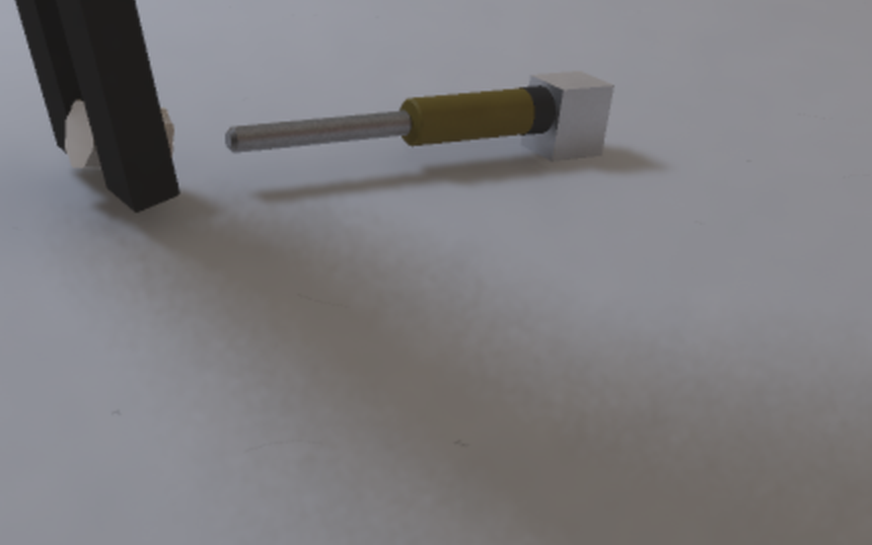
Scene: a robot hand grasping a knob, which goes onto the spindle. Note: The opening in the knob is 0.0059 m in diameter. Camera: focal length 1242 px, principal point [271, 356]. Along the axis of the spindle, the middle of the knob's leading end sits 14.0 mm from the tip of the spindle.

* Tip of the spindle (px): [227, 140]
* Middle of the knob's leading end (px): [159, 140]
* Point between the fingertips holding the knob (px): [116, 171]
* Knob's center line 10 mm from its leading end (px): [116, 137]
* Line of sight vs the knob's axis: 61°
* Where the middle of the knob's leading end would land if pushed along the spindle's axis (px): [220, 134]

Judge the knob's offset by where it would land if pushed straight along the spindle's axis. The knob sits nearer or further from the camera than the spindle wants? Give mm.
Further, 4 mm.

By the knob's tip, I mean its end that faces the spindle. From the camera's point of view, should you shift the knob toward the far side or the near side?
The near side

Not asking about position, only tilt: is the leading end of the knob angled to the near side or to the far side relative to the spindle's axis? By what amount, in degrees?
10° to the far side

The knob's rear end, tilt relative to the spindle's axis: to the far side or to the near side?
Near side

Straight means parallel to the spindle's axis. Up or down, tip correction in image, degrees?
Up 8°

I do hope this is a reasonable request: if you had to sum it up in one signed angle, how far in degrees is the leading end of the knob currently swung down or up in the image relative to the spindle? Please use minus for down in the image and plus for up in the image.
-8°

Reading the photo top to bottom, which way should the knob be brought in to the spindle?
Toward the bottom

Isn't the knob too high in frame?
Yes
